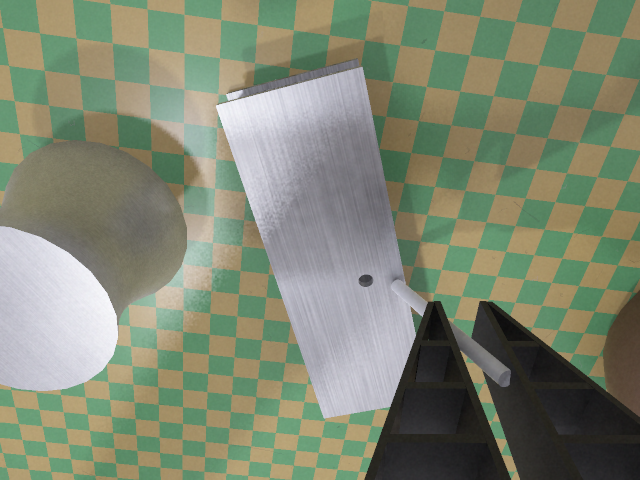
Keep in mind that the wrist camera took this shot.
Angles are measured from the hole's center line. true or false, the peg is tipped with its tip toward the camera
false
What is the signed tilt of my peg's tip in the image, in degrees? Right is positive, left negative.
-19°
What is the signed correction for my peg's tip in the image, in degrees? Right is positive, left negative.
19°
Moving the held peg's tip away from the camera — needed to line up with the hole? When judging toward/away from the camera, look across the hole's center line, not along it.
No
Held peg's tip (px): (397, 285)
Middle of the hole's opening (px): (365, 280)
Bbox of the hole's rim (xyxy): [358, 274, 373, 286]
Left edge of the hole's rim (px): (358, 282)
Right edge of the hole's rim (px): (373, 279)
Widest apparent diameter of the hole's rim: 15 px
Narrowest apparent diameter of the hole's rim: 12 px
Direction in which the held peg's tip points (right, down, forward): [-0.29, -0.28, 0.91]
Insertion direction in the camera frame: [0.01, -0.46, 0.89]
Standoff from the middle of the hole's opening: 1.8 mm
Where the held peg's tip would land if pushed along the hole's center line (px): (396, 282)
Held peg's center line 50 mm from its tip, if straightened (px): (426, 394)
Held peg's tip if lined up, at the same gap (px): (366, 283)
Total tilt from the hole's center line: 20°
